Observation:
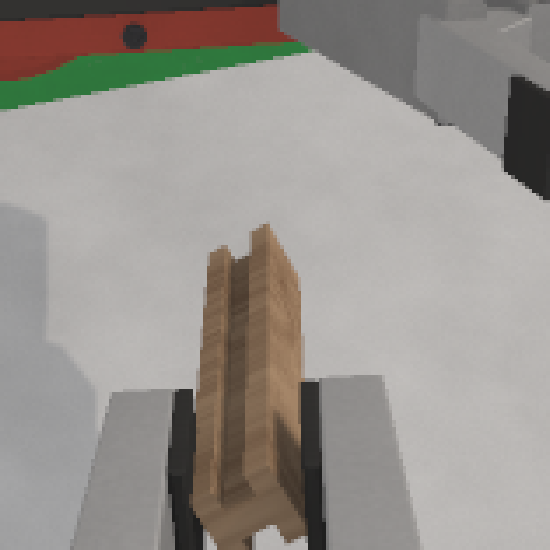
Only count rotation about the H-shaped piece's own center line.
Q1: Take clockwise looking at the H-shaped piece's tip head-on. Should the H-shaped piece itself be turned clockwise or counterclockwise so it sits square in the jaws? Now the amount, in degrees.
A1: Counterclockwise, 24°
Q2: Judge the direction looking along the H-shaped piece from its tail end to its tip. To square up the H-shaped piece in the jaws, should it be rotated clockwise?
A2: Yes
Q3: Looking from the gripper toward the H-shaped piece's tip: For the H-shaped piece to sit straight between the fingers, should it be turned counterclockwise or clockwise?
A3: Clockwise
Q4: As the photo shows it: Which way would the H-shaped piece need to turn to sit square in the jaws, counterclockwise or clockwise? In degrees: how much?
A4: Clockwise, 24°
